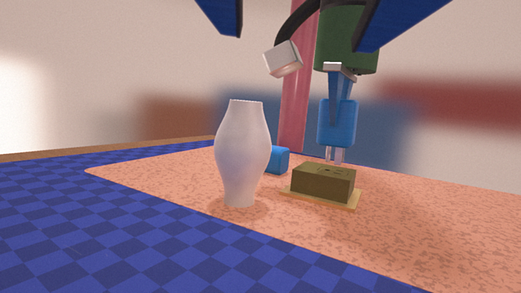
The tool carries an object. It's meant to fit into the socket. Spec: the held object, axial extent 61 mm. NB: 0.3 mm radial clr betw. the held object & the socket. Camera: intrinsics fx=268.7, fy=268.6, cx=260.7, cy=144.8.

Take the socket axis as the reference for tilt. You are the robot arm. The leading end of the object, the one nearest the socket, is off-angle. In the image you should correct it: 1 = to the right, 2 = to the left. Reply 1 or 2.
2
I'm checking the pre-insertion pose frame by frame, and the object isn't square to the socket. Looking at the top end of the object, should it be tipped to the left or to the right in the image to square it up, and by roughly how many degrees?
To the right, about 2°
